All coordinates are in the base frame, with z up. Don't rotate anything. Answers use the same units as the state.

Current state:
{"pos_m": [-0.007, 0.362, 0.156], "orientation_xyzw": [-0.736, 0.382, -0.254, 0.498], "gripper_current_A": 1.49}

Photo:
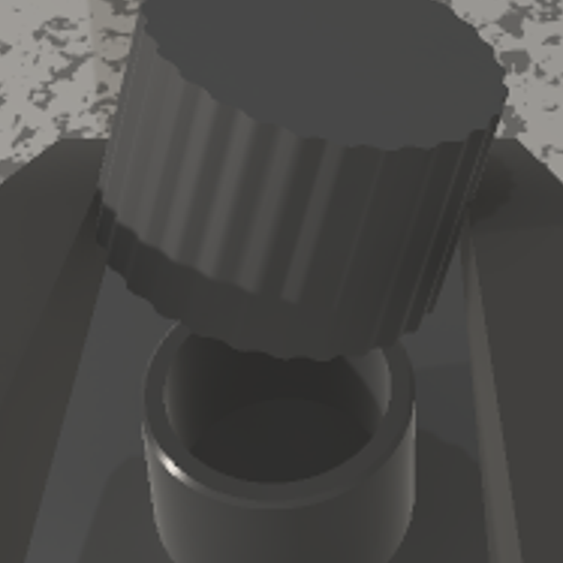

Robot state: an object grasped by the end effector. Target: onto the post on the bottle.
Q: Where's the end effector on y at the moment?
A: 0.362 m

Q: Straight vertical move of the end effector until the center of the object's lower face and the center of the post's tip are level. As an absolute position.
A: [-0.007, 0.362, 0.141]
